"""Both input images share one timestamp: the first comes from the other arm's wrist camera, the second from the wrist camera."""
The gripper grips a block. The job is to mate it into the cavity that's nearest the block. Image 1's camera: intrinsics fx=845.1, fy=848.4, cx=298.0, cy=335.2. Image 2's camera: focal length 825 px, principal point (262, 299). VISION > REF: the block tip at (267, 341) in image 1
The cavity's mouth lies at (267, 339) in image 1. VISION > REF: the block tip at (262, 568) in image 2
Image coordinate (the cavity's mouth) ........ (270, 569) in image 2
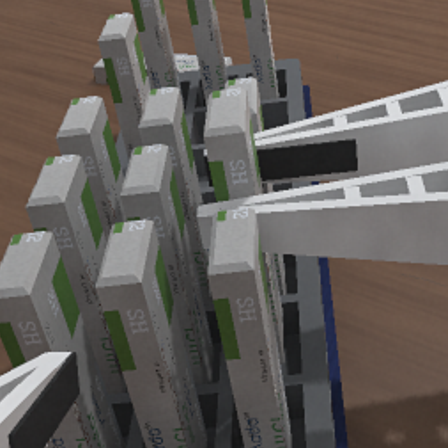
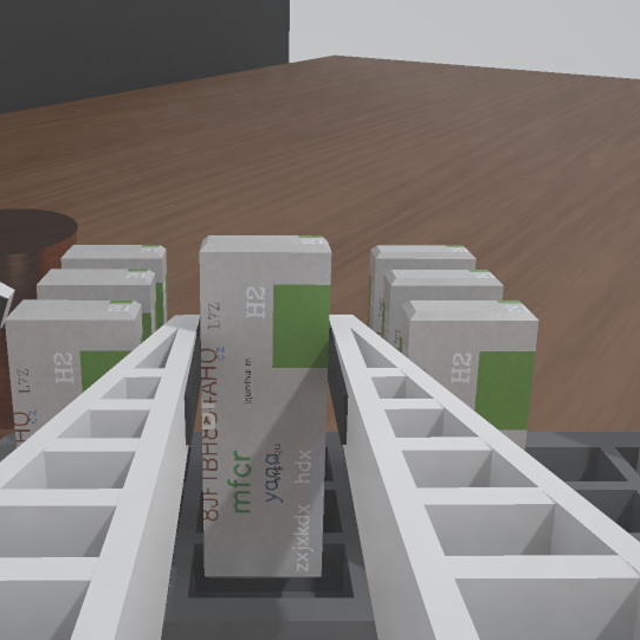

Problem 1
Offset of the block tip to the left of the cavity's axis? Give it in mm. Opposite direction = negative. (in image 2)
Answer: +1
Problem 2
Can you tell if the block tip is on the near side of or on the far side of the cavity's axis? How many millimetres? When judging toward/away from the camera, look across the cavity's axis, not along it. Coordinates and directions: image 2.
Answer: 0 mm
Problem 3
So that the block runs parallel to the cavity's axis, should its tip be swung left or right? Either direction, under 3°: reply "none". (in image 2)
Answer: none
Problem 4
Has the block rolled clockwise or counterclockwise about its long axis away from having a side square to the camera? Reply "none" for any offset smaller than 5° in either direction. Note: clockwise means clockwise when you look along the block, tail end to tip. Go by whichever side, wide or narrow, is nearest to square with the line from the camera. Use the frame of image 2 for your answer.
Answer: none
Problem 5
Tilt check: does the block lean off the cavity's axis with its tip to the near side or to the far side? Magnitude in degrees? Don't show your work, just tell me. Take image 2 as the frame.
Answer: 0°
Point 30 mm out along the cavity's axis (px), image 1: (247, 220)
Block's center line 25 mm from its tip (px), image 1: (249, 244)
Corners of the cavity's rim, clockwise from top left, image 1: (236, 308), (298, 301), (302, 373), (233, 381)
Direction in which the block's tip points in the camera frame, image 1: [0.12, 0.78, 0.62]
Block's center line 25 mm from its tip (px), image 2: (263, 424)
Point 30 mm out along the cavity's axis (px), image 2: (271, 396)
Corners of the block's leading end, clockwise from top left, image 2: (213, 558), (312, 558), (314, 578), (211, 577)
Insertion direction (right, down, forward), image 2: [0.00, 0.96, 0.30]
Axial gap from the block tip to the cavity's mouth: 0 mm
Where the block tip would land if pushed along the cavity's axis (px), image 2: (262, 569)
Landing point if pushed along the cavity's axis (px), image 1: (267, 342)
